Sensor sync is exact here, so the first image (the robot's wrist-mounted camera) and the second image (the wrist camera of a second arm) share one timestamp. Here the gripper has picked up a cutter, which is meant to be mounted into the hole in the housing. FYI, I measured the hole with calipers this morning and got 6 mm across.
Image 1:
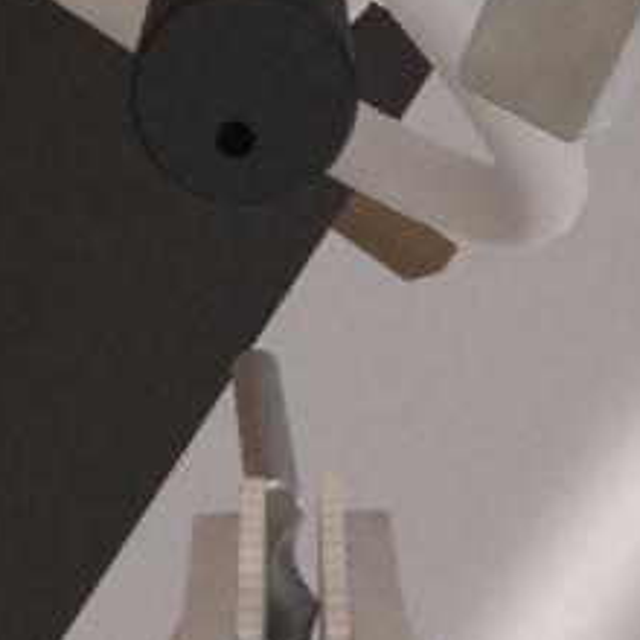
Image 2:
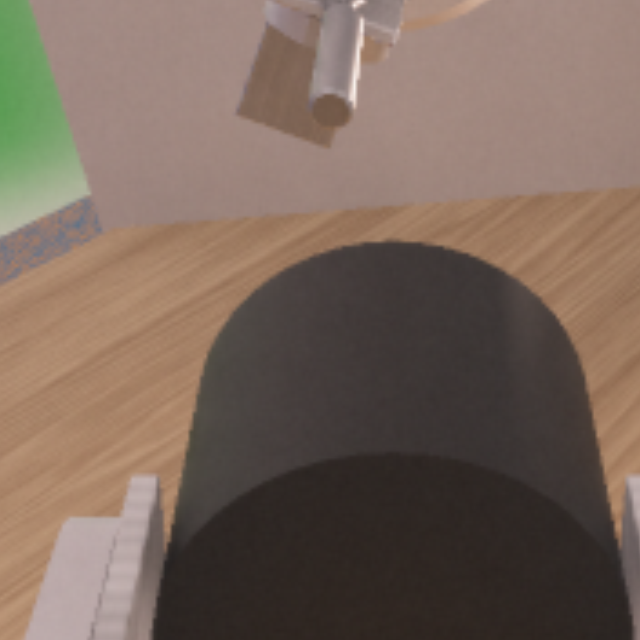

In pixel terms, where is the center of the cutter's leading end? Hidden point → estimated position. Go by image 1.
(254, 366)
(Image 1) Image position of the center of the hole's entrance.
(235, 140)
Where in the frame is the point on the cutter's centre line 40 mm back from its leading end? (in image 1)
(284, 572)
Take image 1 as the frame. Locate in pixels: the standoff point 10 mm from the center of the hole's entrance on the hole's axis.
(233, 164)
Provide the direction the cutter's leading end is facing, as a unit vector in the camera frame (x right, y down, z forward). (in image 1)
[-0.08, -0.57, 0.82]
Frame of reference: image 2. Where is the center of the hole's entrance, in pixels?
(323, 405)
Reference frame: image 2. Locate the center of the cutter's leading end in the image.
(330, 110)
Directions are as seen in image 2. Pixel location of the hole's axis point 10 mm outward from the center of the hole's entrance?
(326, 355)
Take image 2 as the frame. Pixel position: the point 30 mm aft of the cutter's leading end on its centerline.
(343, 18)
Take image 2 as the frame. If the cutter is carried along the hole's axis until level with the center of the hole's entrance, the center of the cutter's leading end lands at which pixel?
(308, 362)
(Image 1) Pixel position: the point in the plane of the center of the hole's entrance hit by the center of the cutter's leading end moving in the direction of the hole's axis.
(260, 156)
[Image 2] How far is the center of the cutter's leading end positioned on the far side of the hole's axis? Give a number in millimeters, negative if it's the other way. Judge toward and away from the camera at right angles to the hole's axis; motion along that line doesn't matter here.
-4.5
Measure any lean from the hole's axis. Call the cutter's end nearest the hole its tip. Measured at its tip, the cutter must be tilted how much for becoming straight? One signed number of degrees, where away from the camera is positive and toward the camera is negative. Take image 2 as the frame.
-5°
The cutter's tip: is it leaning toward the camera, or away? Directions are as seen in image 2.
away
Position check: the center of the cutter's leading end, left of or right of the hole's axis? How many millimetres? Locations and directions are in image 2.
Left, 1.7 mm
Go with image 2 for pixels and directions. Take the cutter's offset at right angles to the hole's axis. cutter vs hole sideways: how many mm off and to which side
1.7 mm, left
